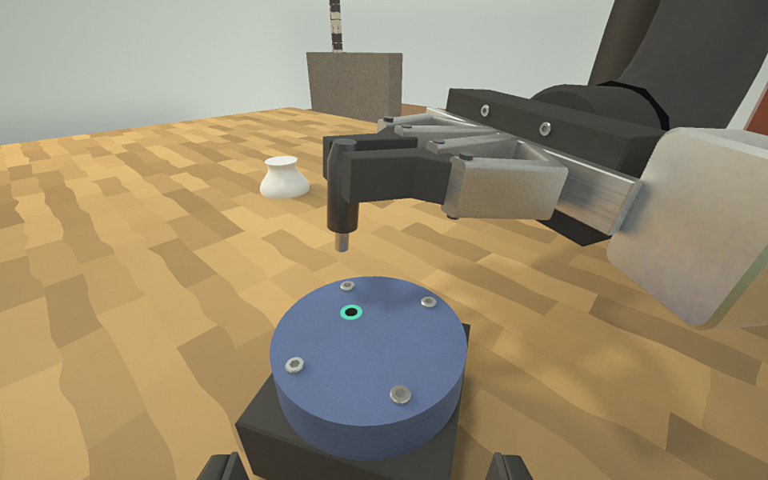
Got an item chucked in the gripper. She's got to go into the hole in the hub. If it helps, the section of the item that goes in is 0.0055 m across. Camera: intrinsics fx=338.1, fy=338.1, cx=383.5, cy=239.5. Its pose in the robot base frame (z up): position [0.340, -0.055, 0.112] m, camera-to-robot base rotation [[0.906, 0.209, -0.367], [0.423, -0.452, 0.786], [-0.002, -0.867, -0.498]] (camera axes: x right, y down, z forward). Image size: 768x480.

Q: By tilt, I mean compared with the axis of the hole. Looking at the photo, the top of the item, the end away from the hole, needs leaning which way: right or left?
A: left
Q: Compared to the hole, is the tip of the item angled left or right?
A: Left.
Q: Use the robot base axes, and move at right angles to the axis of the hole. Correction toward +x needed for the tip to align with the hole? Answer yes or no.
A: Yes
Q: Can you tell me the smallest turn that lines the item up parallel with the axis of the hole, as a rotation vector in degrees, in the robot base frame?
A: [1, -5, 0]
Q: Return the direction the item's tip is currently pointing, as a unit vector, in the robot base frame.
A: [-0.09, -0.02, -1.00]
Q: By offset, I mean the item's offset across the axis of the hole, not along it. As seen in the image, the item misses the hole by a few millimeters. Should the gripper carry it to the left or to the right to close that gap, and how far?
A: To the right, 2.2 mm
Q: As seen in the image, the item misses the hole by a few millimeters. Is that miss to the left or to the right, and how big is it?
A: To the left, 2.2 mm
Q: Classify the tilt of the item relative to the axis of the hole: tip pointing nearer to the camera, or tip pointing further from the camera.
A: Further
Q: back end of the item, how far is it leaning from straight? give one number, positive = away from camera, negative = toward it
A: -2°
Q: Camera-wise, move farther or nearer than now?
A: Nearer
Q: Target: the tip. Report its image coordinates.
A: [341, 249]
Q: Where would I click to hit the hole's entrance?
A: [351, 312]
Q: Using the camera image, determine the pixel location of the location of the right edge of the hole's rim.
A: [357, 311]
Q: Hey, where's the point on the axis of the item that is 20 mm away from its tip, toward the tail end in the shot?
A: [343, 204]
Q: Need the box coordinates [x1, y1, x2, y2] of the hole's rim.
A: [344, 307, 357, 316]
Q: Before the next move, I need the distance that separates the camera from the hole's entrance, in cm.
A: 15.3 cm
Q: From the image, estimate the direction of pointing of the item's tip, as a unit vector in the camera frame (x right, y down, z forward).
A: [-0.09, 0.85, 0.51]
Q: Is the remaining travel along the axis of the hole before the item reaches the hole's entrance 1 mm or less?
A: No
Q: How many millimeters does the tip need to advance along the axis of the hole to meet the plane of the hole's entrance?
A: 31.0 mm
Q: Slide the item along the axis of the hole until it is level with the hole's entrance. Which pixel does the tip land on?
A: [346, 309]
